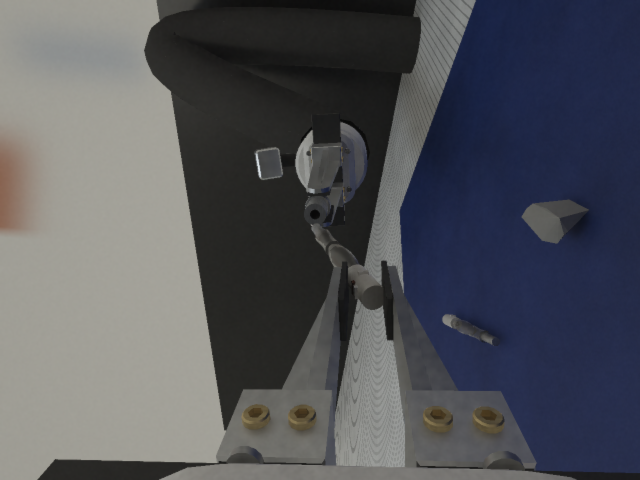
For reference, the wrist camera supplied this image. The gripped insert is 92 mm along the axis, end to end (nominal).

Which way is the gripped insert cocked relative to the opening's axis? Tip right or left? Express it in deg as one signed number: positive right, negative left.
-17

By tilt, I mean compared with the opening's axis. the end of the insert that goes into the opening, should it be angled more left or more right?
right

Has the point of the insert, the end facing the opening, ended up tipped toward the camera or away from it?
Away from it

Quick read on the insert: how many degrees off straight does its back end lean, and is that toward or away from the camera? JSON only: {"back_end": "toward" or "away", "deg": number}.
{"back_end": "toward", "deg": 7}

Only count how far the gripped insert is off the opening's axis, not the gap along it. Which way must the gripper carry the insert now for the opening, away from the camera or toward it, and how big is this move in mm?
Away from the camera, 1.5 mm.

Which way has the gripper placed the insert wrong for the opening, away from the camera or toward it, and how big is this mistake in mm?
Toward the camera, 1.5 mm.
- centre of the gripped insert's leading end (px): (316, 228)
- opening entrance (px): (315, 214)
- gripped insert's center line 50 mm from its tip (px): (341, 258)
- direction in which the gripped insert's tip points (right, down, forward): [-0.23, -0.29, 0.93]
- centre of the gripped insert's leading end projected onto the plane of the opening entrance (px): (321, 214)
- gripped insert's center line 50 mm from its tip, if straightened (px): (304, 260)
